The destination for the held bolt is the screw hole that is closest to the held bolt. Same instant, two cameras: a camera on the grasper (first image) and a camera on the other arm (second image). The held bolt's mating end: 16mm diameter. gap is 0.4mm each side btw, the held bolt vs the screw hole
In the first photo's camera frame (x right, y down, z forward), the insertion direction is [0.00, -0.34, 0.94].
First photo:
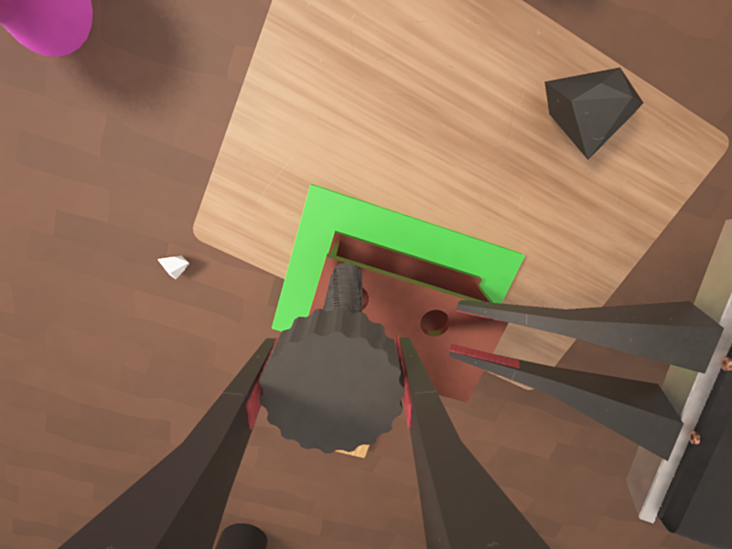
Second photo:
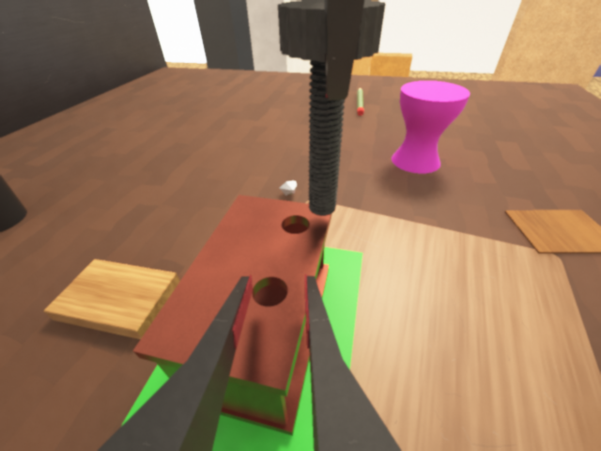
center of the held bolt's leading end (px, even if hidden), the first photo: (346, 276)
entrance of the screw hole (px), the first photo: (353, 299)
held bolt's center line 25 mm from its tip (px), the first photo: (344, 295)
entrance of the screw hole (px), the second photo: (295, 224)
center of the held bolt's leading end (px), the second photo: (322, 208)
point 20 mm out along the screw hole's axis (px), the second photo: (294, 196)
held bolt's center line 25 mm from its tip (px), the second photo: (323, 169)
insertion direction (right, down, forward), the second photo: [0.02, 0.75, 0.67]
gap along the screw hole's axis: 8.4 mm
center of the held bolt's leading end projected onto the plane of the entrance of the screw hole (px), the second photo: (321, 219)
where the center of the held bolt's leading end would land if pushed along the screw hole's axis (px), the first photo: (347, 271)
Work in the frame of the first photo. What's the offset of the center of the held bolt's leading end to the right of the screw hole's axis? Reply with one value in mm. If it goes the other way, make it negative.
-4.6
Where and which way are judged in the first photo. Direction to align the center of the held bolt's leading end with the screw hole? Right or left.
right
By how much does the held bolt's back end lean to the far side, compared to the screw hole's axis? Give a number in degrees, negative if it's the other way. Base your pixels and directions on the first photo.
0
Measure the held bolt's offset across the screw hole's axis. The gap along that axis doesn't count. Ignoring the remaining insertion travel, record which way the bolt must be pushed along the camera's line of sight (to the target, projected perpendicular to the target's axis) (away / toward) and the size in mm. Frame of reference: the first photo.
Away, 15.5 mm
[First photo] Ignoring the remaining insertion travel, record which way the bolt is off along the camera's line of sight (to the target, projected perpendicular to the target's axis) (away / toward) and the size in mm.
Toward, 15.5 mm
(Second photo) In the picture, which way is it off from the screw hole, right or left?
right
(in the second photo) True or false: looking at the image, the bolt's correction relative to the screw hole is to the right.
False
